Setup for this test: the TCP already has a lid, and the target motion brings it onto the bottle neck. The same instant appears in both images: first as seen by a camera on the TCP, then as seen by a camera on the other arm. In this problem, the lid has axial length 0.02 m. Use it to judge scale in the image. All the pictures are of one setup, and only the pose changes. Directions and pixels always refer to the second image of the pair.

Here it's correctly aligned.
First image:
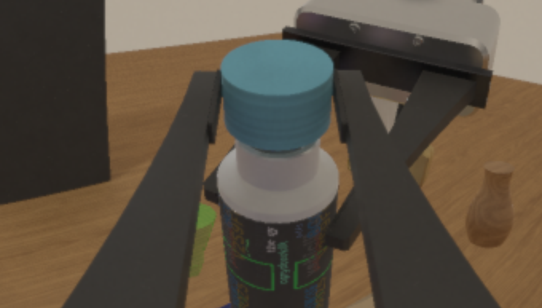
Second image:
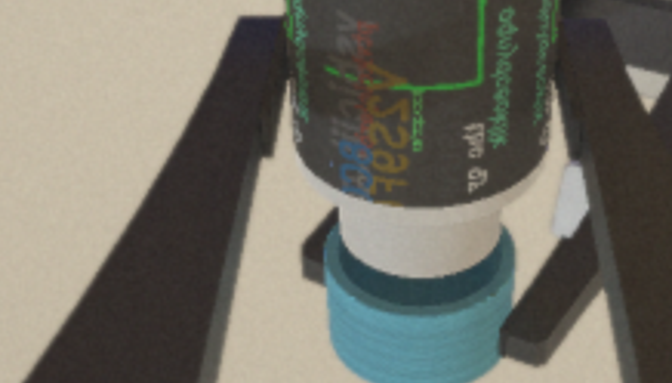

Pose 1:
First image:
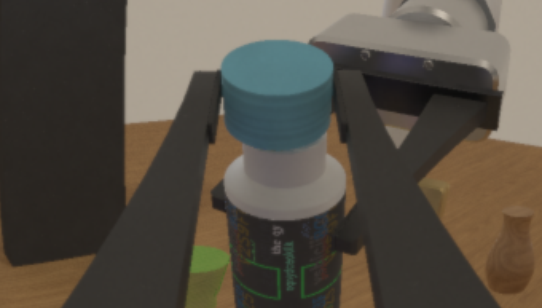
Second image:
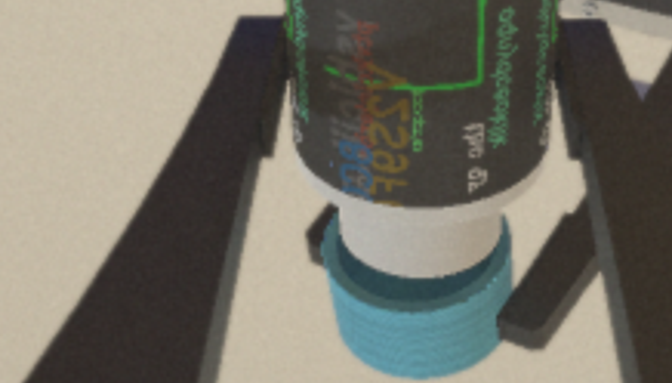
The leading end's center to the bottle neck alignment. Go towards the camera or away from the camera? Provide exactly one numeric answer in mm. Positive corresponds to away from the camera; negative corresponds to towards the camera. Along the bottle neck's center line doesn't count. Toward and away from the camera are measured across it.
-3
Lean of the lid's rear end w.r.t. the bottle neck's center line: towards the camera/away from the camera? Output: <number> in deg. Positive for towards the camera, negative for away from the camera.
-6
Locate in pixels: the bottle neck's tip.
(420, 226)
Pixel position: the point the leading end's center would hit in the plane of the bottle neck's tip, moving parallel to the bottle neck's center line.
(416, 215)

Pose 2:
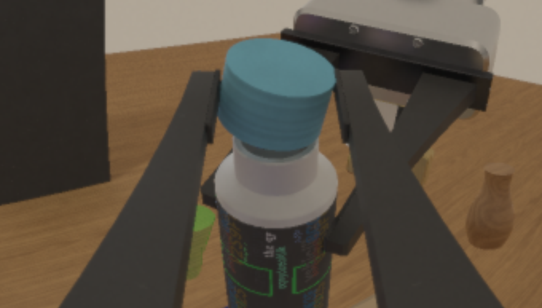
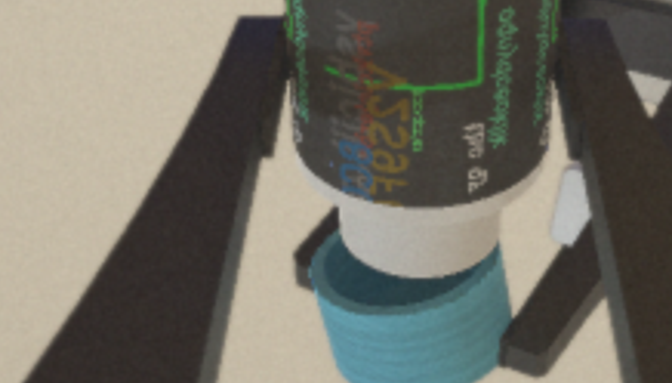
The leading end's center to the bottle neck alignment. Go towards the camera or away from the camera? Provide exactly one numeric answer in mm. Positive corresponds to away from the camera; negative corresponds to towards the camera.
1
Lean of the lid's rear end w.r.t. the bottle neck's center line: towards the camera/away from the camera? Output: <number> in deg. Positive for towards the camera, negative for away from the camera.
6
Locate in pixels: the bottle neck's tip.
(420, 226)
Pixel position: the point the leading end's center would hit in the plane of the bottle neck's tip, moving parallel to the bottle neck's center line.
(404, 230)
